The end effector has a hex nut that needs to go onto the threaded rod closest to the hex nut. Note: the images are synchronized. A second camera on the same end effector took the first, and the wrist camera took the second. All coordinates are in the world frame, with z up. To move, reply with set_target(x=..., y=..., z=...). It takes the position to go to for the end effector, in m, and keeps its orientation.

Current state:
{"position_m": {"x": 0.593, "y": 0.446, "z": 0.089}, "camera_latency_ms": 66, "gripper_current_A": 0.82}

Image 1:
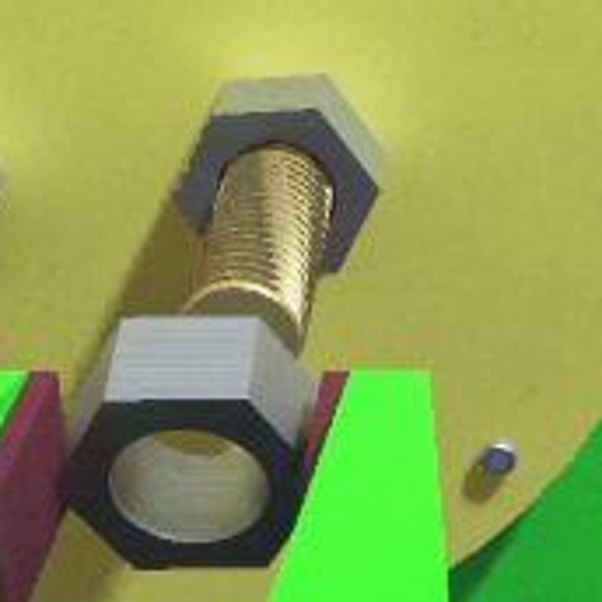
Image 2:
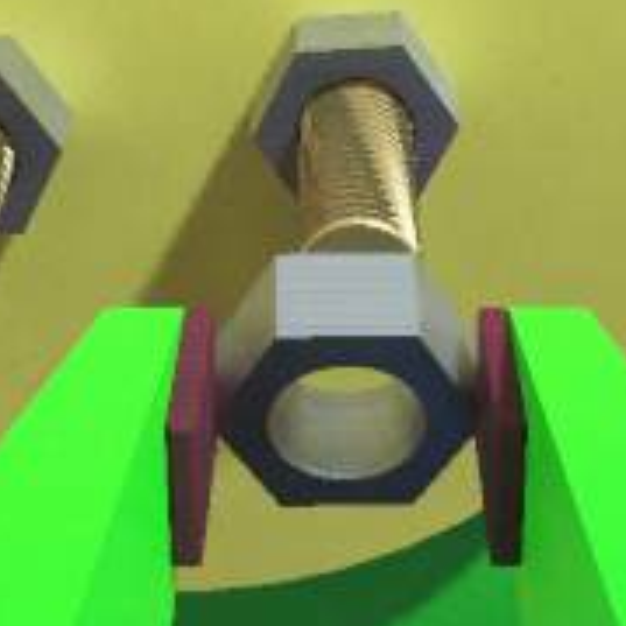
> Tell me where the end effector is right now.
{"x": 0.593, "y": 0.446, "z": 0.089}
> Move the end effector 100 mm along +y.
set_target(x=0.593, y=0.546, z=0.089)
